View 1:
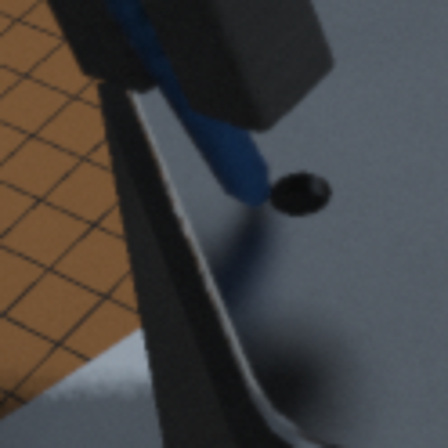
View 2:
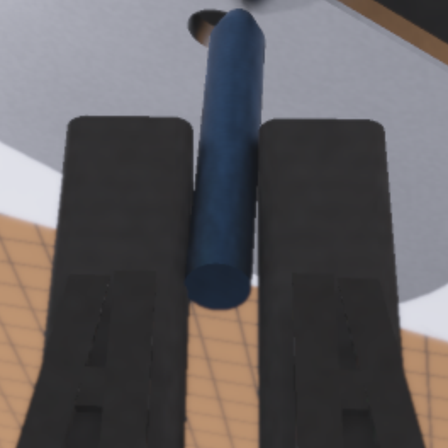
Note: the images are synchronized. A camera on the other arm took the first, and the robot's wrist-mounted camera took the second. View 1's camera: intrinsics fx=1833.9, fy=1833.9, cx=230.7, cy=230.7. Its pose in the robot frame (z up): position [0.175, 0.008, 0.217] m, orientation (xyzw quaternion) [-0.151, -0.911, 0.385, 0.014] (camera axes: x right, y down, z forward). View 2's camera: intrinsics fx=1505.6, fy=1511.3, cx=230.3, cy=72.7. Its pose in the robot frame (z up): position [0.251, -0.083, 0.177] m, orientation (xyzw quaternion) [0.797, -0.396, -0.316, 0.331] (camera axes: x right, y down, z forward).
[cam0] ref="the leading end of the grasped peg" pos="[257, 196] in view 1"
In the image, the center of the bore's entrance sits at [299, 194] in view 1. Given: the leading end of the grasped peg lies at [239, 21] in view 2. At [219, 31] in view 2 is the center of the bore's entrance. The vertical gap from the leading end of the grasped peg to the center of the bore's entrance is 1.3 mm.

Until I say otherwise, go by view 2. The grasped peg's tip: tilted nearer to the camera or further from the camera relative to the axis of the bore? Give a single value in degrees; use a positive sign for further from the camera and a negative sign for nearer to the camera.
+17
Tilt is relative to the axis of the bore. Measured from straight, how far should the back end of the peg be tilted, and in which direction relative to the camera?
17°, away from the camera
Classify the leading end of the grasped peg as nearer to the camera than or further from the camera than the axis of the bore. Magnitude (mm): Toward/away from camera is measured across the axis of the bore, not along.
4.1 mm nearer
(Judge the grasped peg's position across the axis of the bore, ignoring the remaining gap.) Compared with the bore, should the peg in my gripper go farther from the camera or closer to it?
It should go farther from the camera.
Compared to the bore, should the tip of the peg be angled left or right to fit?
Right.
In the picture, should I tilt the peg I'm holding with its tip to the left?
No
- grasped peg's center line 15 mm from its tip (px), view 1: [195, 96]
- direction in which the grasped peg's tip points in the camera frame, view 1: [0.39, 0.61, 0.69]
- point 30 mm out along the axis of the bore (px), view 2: [131, 304]
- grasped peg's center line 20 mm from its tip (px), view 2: [227, 165]
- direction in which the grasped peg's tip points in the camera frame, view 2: [0.05, -0.62, 0.78]
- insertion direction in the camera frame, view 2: [0.24, -0.78, 0.58]
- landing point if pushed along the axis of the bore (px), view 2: [242, 10]
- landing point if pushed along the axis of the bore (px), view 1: [258, 205]
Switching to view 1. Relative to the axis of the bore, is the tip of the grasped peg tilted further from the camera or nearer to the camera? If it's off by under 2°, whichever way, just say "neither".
further
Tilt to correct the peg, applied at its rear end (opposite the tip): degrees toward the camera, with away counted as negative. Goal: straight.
-3°
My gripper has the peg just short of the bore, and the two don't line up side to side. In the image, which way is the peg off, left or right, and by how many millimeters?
Left, 4.2 mm
